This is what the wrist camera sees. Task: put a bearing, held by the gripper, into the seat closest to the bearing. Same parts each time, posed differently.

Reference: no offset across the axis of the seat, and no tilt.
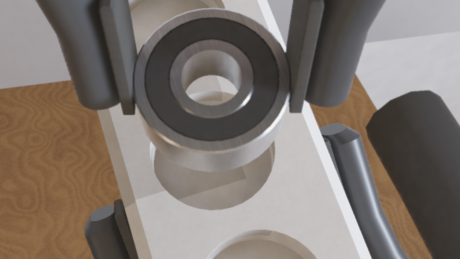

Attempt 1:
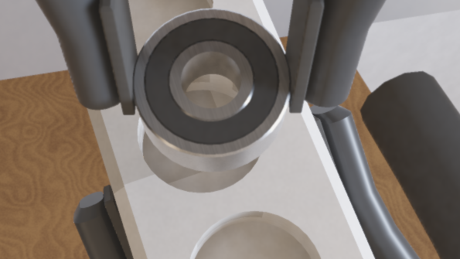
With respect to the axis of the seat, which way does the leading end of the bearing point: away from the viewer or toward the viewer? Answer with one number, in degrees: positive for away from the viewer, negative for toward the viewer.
2.0
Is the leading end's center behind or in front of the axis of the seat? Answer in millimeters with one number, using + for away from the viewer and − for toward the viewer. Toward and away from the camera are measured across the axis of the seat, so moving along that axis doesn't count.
-1.8
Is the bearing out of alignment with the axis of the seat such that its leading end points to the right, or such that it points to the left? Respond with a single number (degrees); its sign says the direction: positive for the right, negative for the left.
0.5
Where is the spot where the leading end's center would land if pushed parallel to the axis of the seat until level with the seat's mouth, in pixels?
(212, 139)

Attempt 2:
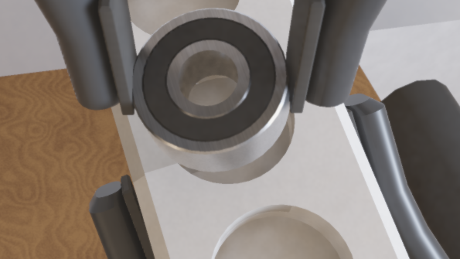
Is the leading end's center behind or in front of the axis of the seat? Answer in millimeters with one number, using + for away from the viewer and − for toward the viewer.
-1.9
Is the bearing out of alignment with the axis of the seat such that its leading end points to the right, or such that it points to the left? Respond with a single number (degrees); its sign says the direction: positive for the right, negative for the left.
6.9
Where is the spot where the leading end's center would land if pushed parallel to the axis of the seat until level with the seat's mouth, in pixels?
(215, 129)

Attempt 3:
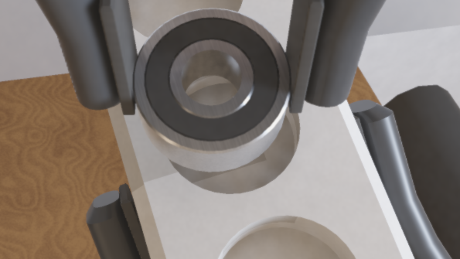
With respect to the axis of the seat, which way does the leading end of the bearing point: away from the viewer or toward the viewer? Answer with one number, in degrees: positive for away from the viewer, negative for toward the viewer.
0.0
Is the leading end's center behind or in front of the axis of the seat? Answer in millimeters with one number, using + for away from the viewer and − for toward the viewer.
0.7
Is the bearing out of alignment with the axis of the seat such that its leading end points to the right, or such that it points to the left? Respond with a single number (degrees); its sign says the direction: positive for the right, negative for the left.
0.0
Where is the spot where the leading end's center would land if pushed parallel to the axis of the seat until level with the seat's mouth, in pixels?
(211, 121)
